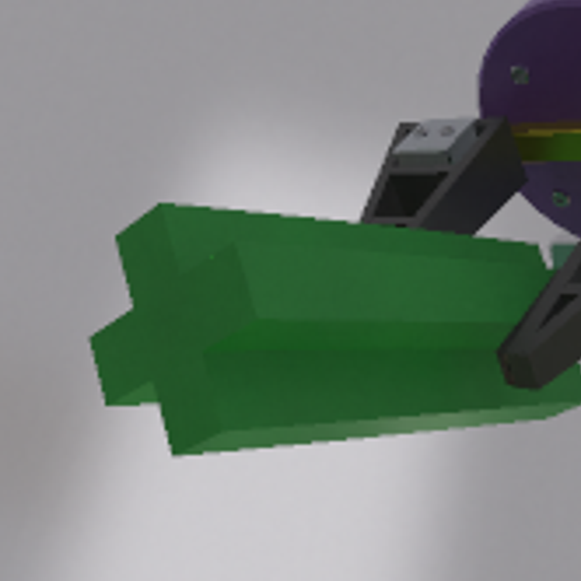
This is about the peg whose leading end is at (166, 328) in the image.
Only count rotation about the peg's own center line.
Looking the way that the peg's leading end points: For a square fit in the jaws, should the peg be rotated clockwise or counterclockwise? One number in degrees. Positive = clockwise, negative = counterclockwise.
-26
